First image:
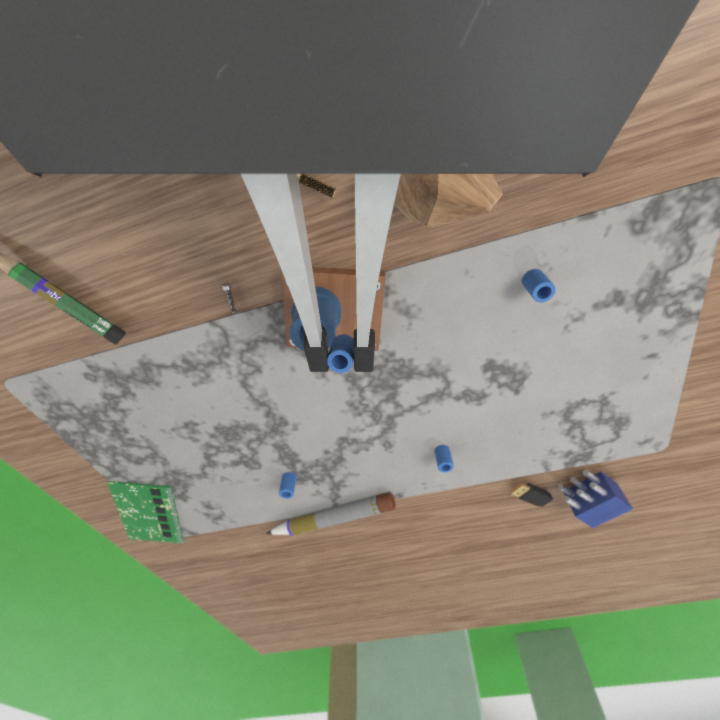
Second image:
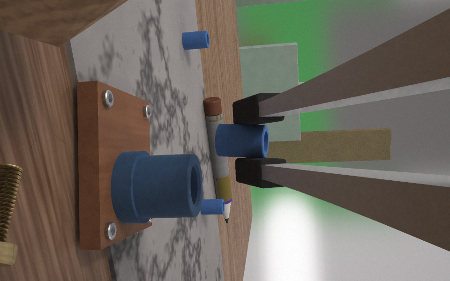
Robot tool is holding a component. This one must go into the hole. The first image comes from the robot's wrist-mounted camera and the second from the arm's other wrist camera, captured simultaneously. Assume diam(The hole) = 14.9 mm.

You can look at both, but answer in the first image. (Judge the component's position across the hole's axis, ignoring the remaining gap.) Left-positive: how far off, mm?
-17 mm
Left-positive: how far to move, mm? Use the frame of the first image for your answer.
17 mm
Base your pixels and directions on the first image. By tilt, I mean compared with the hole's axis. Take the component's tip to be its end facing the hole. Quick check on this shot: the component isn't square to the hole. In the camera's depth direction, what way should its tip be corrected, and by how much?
Toward the camera, 7.0°
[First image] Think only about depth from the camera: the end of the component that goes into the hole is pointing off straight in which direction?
Away from the camera
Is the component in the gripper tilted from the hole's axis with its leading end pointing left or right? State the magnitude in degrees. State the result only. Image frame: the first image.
Right, 5.4°
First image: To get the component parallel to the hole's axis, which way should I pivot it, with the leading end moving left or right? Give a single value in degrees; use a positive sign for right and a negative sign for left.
-5.4
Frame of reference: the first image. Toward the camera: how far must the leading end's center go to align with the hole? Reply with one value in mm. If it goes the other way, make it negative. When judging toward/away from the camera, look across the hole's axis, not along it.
-3
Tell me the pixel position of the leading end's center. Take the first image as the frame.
[344, 345]
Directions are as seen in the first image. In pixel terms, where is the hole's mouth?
[312, 334]
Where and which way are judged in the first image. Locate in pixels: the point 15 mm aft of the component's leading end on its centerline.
[340, 359]
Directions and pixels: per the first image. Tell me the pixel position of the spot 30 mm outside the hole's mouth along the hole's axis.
[306, 369]
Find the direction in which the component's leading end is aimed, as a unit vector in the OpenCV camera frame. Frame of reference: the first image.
[0.08, -0.48, 0.87]
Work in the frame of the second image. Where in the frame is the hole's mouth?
[195, 185]
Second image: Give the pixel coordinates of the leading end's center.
[220, 140]
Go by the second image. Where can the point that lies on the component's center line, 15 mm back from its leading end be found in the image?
[258, 141]
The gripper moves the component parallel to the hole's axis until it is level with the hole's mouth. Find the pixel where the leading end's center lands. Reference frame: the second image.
[193, 141]
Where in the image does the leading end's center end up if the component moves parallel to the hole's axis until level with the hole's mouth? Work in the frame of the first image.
[344, 334]
